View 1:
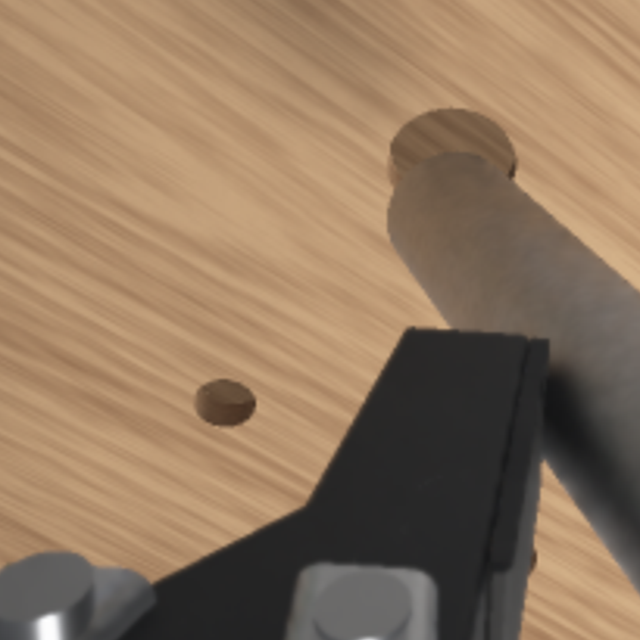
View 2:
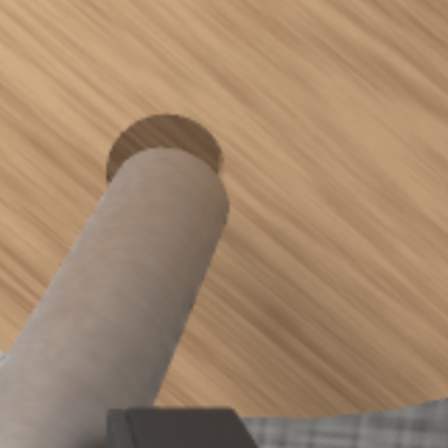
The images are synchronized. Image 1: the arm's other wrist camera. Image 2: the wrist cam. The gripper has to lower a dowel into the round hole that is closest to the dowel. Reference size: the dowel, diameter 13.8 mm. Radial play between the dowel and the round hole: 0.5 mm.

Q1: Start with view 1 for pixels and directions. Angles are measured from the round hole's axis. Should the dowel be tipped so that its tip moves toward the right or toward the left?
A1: Its tip should move toward the right.
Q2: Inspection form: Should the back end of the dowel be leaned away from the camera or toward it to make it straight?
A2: The back end should be leaned 15° away from the camera.
